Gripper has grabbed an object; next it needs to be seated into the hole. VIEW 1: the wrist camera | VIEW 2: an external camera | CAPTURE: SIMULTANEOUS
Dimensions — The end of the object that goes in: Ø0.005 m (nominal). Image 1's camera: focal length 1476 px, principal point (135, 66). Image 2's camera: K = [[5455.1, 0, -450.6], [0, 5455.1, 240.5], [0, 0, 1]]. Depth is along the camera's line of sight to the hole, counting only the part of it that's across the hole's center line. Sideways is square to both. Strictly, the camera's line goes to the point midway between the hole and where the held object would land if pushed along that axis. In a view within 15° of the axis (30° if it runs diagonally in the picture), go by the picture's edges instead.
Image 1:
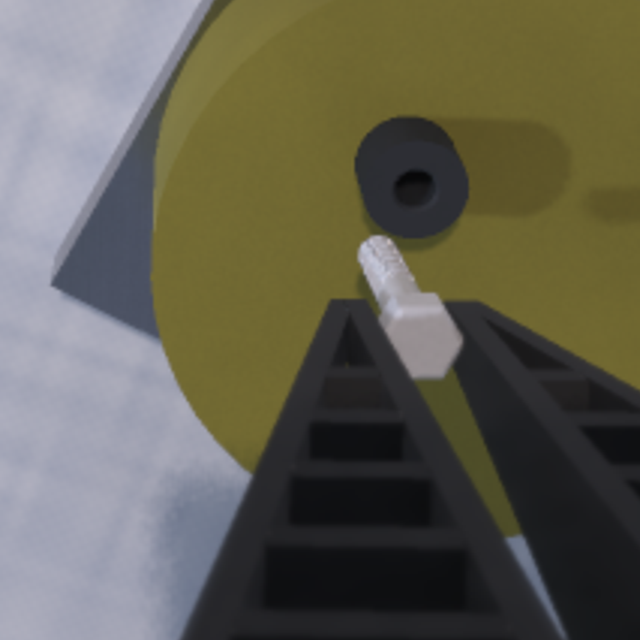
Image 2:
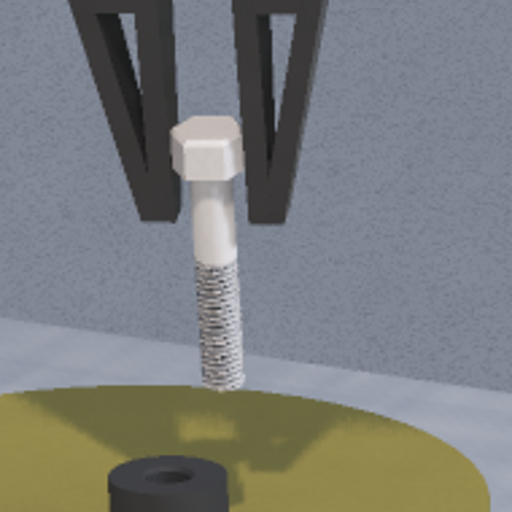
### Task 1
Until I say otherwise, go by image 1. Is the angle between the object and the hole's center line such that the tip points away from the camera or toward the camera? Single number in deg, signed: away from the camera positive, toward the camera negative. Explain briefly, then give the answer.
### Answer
Tip at (377, 254)
30 mm back along its center line: (418, 337)
If it were straight, that would be at (415, 379)
The difference has a component of 37.3 px toward the camera
At about 8.5 px/mm, that's 37.3 / 8.5 = 4.4 mm
Its back end leans asin(4.4 / 30) = 8° that way, so its tip points away from the camera
Answer: 8
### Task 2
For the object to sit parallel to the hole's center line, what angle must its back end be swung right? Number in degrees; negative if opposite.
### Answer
-3
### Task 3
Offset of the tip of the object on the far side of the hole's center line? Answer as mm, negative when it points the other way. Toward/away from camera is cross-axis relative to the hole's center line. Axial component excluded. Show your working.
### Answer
Image 1: tip at (377, 254), hole at (416, 190)
Image 2: tip at (223, 382), hole at (167, 474)
Let g be the gap along the axis, d the offset away from image 1's camera, and s the offset to the right in image 1
s ≈ -7.1 mm
In image 1 it looks 5.7 mm out along the axis: 0.42 g + 0.91 d + 0.04 s = 5.7
In image 2 it looks 10.5 mm out along the axis: 0.95 g + 0.32 d - 0.05 s = 10.5
Solving: g = 10.0 mm, d = 2.0 mm
Answer: 2.0
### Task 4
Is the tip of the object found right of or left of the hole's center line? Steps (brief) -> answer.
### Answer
Tip at (377, 254), hole at (416, 190)
Gap along the axis ≈ 10.0 mm
Pushed straight in, it lands at (368, 220)
Its miss has a component of 55.2 px left
Scale that way ≈ 7.76 px/mm
Offset = 55.2 / 7.76 = 7.1 mm
Answer: Left
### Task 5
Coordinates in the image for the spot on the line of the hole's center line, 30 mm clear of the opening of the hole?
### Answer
(458, 298)
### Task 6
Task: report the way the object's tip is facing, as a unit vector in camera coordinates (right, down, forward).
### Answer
[0.02, -0.16, 0.99]
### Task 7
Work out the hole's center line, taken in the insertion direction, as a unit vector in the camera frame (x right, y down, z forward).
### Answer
[0.03, -0.32, 0.95]
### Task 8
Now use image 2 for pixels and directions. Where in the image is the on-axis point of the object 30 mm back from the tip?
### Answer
(208, 146)
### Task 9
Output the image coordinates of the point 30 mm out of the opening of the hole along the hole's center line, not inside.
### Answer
(160, 225)
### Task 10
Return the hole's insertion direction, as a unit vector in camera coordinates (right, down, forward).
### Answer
[0.06, 0.96, 0.28]
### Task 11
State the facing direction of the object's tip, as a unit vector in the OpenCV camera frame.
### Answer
[0.11, 0.90, 0.42]
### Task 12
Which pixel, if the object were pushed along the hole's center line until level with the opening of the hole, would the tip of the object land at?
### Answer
(225, 464)
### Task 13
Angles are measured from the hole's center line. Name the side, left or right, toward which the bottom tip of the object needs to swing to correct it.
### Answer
left
